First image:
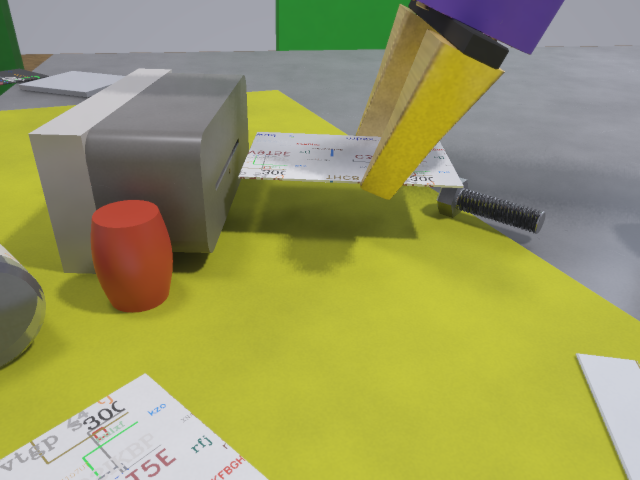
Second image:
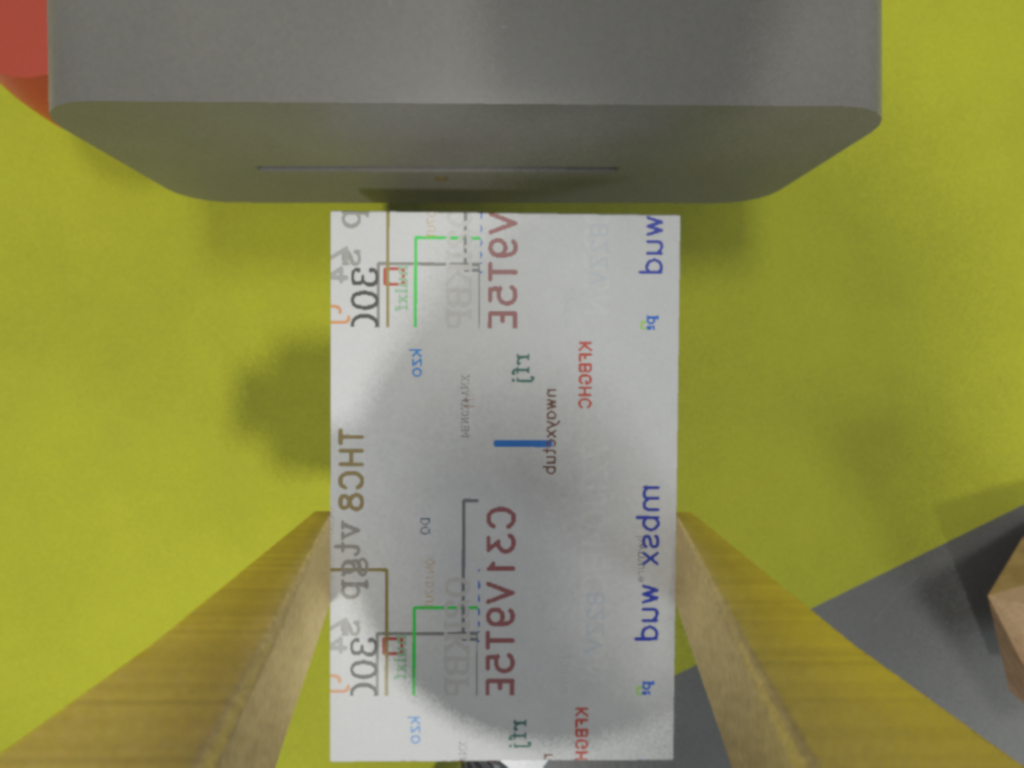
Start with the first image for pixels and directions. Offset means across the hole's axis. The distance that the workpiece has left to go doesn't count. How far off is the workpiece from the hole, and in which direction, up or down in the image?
3.8 mm up

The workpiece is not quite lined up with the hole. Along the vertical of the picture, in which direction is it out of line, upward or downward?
Upward

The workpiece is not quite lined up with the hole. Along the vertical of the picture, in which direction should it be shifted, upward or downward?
Downward

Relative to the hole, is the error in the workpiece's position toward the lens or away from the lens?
Away from the lens

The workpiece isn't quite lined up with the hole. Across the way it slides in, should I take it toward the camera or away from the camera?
toward

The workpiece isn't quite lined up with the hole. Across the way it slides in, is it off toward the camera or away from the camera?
away
